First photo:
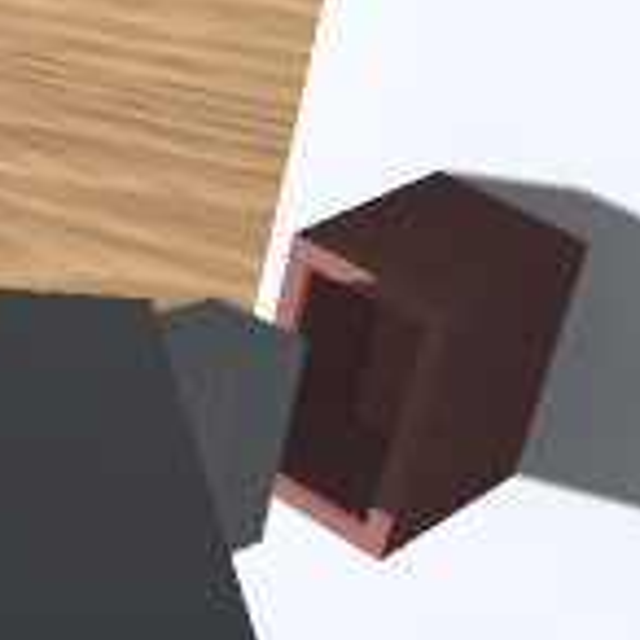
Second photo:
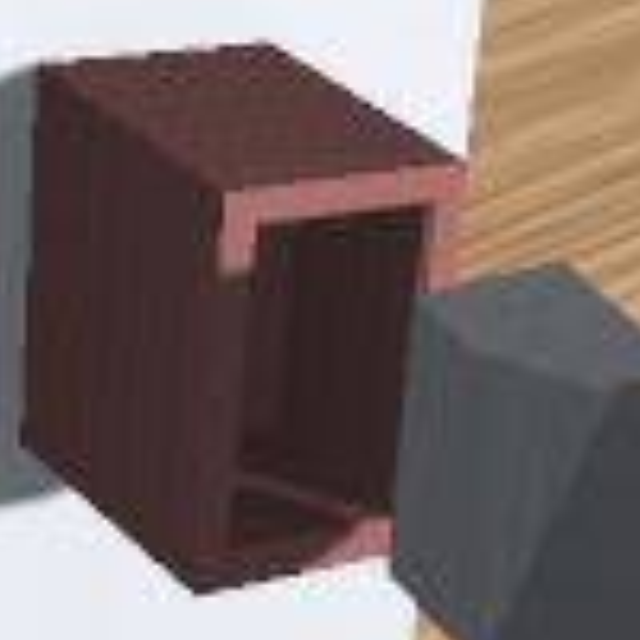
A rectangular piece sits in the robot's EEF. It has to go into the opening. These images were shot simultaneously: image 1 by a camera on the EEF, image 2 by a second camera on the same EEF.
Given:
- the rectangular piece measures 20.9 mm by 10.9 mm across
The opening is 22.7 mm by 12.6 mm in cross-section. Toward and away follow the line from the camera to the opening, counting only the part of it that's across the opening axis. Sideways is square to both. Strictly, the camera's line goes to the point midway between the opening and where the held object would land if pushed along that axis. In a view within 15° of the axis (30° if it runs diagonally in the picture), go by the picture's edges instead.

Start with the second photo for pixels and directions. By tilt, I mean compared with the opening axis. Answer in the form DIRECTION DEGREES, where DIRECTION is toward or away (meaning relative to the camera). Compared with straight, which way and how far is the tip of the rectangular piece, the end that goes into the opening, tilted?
toward 5
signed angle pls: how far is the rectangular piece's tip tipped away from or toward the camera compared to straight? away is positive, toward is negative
-5°
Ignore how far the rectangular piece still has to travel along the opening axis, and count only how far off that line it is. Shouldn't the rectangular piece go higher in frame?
No
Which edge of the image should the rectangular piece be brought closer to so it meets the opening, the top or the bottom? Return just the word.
bottom
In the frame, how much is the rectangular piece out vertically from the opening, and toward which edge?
3.3 mm, toward the top edge
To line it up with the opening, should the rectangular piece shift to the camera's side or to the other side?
the camera's side
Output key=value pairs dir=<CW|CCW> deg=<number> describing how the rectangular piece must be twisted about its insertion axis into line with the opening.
dir=CW deg=5
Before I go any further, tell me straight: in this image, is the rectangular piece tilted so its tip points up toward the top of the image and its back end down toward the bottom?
Yes
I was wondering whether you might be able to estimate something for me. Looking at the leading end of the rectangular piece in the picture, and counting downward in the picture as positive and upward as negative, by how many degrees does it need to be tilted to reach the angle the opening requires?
+6°
